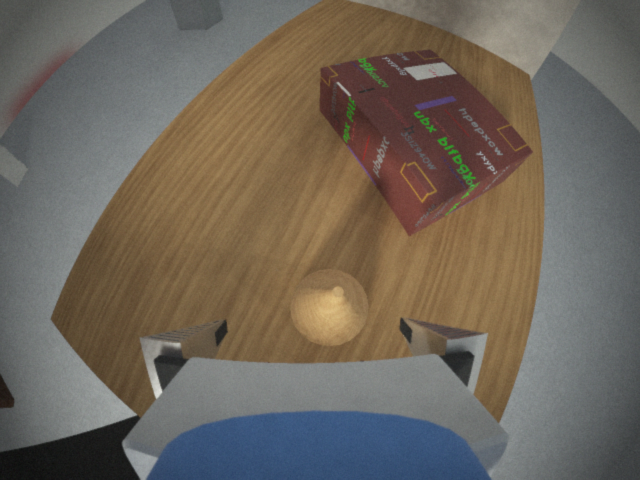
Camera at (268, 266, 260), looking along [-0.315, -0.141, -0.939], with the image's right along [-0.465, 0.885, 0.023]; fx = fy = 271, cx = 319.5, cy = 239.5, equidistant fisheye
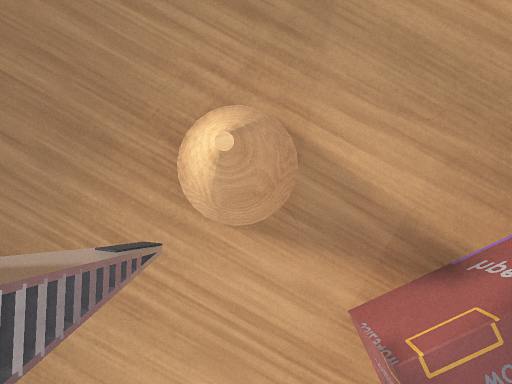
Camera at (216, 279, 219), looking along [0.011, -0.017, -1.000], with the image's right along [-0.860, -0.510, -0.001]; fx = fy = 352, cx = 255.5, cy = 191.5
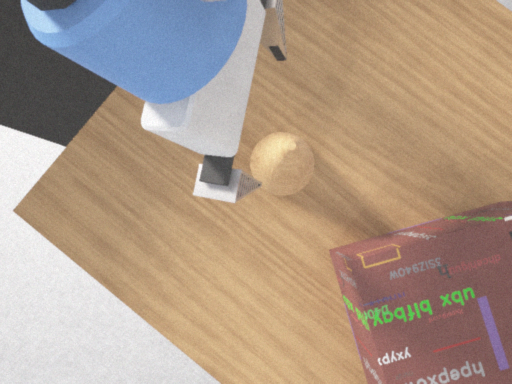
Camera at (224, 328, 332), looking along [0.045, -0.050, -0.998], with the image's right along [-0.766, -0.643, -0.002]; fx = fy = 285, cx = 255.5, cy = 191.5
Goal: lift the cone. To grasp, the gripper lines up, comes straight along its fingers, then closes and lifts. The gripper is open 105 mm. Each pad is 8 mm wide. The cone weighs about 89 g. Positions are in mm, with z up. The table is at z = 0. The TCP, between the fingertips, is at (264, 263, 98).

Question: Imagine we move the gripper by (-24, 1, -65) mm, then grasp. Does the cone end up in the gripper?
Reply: Yes.

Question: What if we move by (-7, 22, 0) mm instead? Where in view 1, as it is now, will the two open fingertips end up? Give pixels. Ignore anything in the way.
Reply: (264, 334) and (434, 327)

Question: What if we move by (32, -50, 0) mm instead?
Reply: (147, 324) and (302, 334)

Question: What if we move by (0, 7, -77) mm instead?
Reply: (260, 333) and (380, 331)

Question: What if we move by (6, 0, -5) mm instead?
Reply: (225, 334) and (393, 332)
